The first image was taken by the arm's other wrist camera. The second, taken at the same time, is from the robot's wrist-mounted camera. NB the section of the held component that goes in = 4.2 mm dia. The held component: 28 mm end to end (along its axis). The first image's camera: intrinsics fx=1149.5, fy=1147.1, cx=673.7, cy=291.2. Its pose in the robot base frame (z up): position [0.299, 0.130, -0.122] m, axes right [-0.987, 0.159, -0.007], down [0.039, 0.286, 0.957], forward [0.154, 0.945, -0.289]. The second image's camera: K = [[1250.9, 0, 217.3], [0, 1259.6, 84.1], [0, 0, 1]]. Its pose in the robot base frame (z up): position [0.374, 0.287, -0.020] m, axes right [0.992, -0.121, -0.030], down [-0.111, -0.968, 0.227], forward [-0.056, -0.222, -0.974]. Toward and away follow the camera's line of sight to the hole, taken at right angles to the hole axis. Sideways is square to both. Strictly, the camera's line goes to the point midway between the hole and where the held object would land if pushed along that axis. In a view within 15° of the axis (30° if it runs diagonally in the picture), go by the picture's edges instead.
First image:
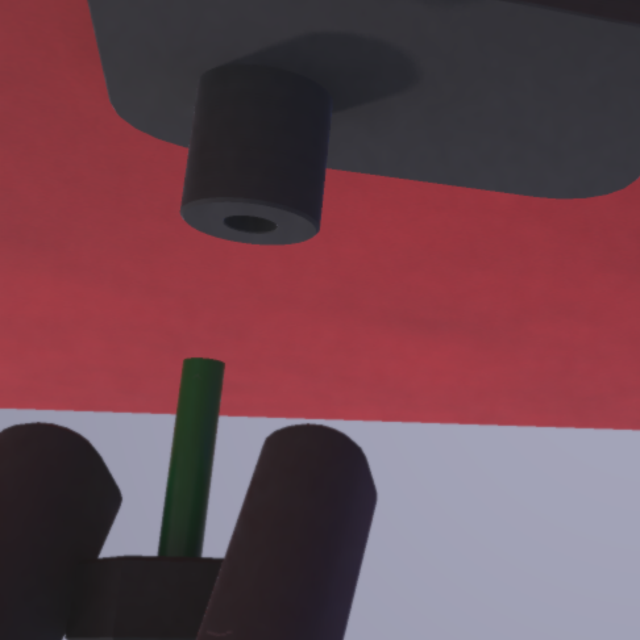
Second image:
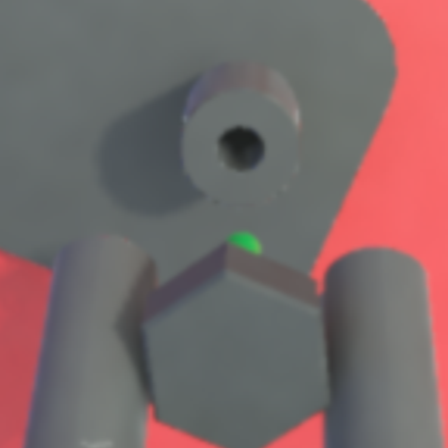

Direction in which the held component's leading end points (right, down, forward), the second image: [0.04, -0.24, 0.97]
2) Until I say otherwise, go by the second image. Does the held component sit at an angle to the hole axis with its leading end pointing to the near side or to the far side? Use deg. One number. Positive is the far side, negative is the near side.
-1
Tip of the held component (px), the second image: (241, 250)
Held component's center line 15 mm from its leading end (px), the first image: (186, 506)
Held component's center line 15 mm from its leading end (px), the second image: (239, 306)
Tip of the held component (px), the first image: (204, 362)
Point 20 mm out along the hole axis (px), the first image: (230, 395)
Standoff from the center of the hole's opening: 17.7 mm
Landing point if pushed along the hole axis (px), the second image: (243, 199)
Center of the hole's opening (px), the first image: (250, 224)
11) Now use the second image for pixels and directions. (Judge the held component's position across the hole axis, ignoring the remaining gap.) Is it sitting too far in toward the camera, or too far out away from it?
Too far out away from it
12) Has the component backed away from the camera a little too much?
Yes
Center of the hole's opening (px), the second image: (240, 149)
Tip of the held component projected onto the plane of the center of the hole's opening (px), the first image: (224, 204)
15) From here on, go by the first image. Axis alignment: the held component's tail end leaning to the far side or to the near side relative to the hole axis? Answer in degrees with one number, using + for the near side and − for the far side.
1
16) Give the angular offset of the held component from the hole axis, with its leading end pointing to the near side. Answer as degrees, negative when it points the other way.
-1
